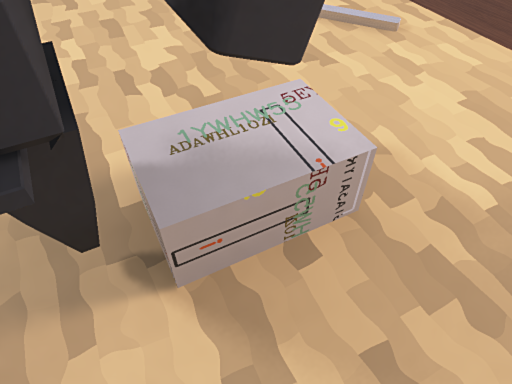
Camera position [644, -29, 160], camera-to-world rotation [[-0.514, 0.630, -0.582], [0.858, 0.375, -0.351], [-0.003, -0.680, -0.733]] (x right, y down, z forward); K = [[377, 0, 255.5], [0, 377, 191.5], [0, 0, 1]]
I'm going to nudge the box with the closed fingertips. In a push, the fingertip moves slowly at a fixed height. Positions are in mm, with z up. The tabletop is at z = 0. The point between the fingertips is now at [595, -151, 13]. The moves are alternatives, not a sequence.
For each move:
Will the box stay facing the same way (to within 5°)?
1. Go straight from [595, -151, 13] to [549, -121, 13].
Yes
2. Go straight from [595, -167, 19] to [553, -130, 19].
Yes
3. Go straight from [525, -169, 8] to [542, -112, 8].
No
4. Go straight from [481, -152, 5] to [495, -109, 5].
No
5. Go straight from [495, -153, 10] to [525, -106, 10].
Yes
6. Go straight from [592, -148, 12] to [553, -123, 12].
Yes
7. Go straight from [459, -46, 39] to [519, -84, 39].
No
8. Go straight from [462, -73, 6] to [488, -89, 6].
Yes
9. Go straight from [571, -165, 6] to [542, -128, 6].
Yes
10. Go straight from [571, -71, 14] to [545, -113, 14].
No
